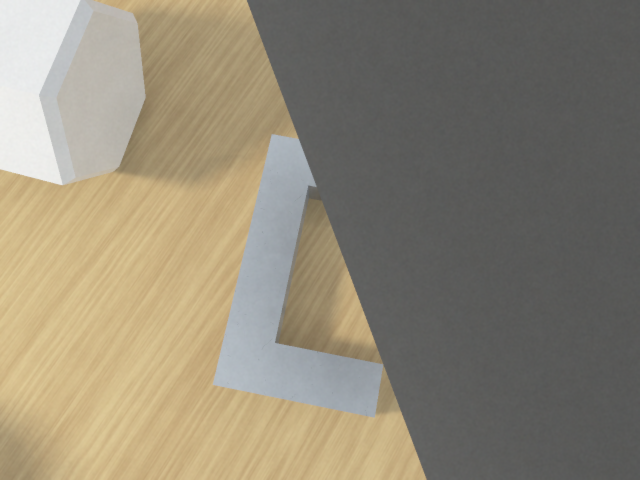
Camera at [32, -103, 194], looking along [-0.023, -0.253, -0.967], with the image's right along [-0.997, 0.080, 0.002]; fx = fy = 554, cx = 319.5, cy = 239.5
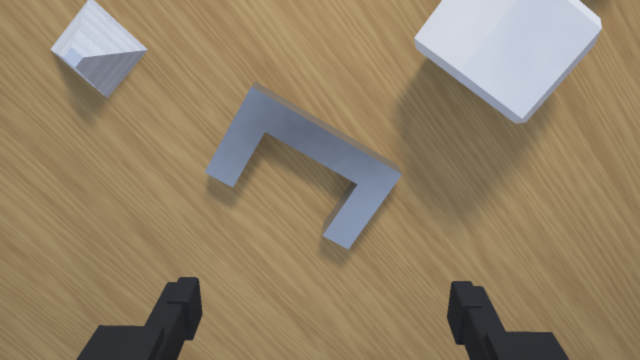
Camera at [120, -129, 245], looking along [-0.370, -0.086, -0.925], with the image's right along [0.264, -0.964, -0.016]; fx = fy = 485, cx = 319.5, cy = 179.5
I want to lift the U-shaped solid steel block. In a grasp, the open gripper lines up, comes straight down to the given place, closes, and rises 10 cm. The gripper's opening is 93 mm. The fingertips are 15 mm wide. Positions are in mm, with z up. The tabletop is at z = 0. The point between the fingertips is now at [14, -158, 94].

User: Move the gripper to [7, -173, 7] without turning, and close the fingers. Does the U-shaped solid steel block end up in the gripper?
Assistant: Yes

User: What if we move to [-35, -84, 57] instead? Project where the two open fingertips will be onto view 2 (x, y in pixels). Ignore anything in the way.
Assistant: [49, 297] and [246, 300]

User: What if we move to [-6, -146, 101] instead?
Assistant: [156, 344] and [404, 348]

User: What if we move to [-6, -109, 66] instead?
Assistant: [100, 269] and [313, 272]
